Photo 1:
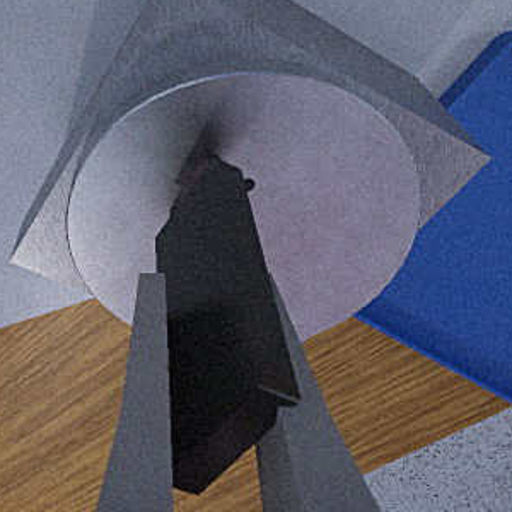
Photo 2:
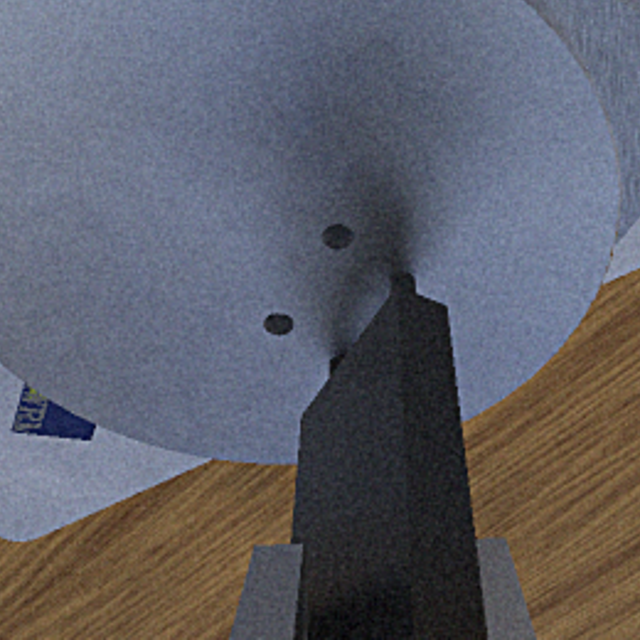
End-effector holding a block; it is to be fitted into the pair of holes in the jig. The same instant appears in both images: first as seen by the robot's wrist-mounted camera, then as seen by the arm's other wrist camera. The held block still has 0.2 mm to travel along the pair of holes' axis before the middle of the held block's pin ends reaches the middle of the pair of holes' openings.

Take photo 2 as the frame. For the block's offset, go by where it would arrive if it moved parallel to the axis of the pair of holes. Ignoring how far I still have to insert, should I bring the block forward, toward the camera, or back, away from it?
I should bring it forward.
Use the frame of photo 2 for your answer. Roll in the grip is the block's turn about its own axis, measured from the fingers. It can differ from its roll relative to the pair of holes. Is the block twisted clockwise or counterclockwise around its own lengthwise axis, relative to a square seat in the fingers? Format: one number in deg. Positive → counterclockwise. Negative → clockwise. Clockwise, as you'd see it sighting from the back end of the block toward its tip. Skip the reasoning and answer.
-29
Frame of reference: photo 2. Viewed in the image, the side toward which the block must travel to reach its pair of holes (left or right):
Left
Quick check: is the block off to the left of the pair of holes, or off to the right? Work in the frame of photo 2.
It's off to the right.
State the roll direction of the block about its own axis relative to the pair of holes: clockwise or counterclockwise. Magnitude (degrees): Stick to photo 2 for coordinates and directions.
0°
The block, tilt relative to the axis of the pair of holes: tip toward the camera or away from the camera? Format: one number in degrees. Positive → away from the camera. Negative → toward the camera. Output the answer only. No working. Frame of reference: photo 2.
0
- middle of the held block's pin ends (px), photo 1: (194, 186)
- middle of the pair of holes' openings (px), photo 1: (226, 209)
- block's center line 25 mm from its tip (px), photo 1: (201, 243)
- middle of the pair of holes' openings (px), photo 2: (307, 282)
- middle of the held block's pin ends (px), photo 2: (370, 321)
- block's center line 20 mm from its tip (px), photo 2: (371, 425)
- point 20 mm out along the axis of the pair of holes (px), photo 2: (297, 384)
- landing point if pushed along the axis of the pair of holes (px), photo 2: (370, 320)
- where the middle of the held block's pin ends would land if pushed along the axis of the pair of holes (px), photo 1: (194, 186)
